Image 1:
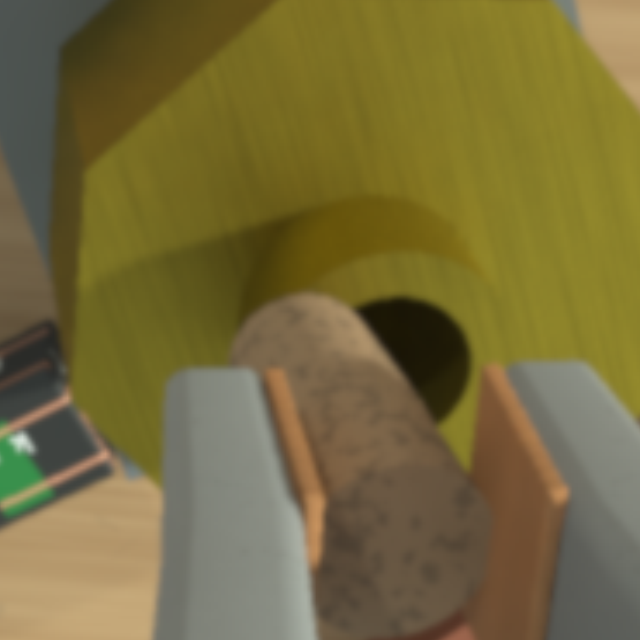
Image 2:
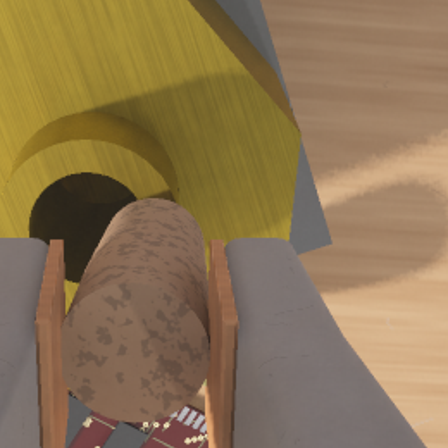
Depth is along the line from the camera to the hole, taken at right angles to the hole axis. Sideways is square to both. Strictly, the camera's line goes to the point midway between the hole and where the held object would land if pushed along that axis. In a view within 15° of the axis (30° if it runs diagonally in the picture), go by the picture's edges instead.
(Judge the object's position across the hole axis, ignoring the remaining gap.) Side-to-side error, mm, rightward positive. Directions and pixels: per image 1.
-7 mm

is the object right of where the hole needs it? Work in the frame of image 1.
no

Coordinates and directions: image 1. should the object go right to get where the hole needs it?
yes

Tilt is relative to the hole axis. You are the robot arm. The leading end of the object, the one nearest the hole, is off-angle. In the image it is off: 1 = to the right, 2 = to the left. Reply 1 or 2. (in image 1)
2

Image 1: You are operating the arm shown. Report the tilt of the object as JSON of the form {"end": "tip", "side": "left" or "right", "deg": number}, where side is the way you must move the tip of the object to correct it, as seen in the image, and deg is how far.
{"end": "tip", "side": "right", "deg": 2.5}

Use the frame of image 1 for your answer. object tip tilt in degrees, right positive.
-2.5

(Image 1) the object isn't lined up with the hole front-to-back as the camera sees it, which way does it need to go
back, away from the camera

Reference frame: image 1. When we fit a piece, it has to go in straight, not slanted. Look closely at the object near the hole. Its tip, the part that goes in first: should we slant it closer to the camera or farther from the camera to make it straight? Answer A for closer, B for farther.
B

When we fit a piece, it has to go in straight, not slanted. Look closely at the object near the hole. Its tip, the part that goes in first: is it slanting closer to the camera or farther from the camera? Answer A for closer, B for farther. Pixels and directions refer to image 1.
A
